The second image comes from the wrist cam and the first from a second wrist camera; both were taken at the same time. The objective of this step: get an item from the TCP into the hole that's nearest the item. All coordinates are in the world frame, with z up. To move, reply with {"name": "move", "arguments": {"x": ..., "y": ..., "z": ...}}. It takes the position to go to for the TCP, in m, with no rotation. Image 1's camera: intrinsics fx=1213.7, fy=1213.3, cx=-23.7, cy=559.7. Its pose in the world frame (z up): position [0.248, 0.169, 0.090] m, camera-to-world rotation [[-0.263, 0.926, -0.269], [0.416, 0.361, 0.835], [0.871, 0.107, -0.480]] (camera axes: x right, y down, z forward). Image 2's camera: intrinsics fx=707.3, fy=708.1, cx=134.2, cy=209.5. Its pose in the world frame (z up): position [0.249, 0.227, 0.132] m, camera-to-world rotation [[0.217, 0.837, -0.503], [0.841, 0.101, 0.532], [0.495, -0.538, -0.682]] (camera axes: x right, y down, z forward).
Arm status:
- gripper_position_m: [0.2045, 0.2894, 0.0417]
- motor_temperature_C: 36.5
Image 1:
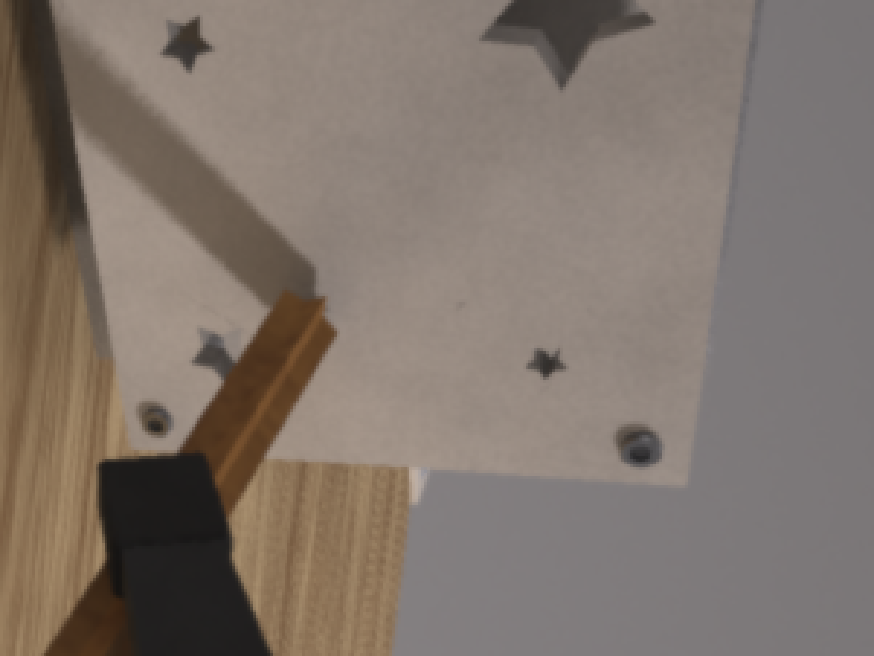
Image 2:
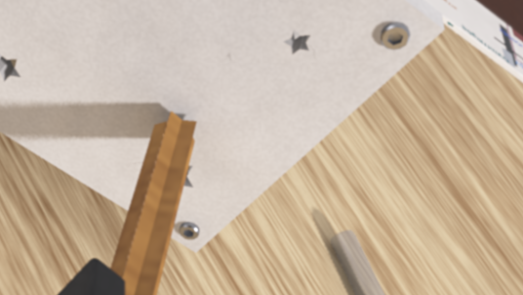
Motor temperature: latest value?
36.5 C
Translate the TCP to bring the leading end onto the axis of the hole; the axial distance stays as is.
{"name": "move", "arguments": {"x": 0.2080, "y": 0.2953, "z": 0.0292}}
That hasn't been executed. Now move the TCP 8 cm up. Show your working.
Now at [0.2045, 0.2894, 0.0417]
Move by [0.0000, 0.0000, 0.0800]
x: 0.2045 + 0.0000 = 0.2045
y: 0.2894 + 0.0000 = 0.2894
z: 0.0417 + 0.0800 = 0.1217
So: {"name": "move", "arguments": {"x": 0.2045, "y": 0.2894, "z": 0.1217}}
